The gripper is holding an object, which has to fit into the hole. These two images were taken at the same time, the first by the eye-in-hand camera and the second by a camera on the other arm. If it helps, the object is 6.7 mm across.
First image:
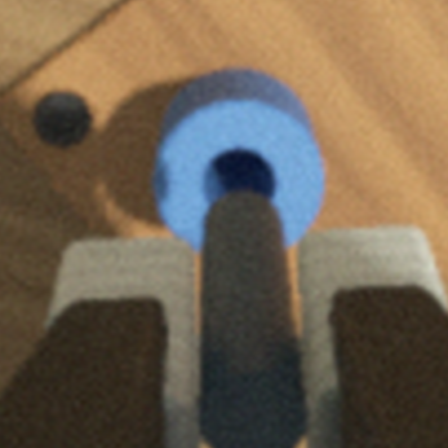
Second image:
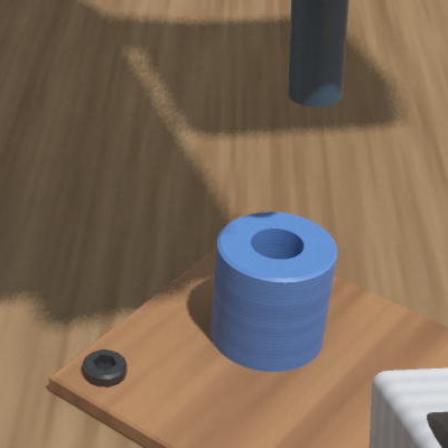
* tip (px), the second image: [315, 93]
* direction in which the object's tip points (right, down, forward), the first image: [-0.05, -0.28, 0.96]
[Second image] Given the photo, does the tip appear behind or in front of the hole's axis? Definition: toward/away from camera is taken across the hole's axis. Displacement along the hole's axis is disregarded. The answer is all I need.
behind
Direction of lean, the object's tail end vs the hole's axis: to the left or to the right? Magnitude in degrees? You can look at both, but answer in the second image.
left, 4.1°
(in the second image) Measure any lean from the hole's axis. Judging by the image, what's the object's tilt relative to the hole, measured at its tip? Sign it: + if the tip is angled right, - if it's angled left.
4.1°
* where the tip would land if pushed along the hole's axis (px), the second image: [295, 241]
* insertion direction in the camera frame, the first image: [-0.04, -0.21, 0.98]
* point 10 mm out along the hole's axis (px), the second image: [284, 181]
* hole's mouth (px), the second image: [277, 243]
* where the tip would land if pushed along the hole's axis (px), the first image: [238, 157]
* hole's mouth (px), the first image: [238, 183]
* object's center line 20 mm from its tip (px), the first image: [249, 342]
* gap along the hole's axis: 22.4 mm
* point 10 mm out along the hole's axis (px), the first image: [240, 215]
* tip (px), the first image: [242, 229]
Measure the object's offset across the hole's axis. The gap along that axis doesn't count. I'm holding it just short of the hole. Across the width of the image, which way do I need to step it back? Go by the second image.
To the left.
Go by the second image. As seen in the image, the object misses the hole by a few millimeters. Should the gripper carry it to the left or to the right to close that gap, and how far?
To the left, 2.4 mm
